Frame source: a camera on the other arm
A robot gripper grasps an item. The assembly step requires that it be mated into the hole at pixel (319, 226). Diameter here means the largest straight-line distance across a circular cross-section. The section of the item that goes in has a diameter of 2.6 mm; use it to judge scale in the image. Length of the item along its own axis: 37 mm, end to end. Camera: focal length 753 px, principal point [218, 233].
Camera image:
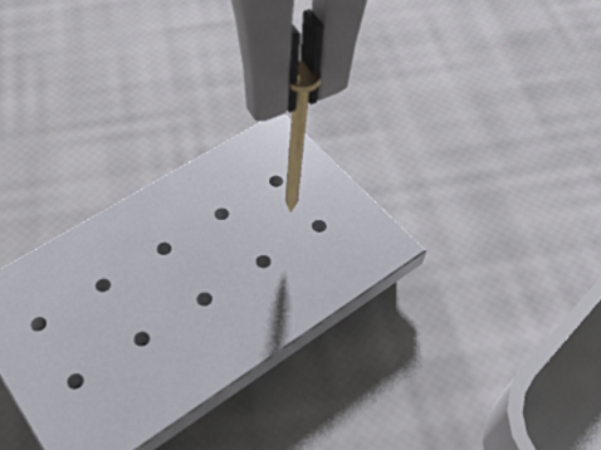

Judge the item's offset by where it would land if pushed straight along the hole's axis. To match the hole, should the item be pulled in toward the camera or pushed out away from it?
Pushed out

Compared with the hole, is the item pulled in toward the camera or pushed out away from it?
Pulled in

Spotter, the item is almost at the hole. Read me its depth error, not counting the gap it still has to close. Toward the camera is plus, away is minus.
+2.1 mm

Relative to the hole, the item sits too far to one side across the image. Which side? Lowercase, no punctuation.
left

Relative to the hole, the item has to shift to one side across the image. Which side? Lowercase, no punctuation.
right

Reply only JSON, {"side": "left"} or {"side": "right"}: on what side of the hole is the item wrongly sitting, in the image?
{"side": "left"}
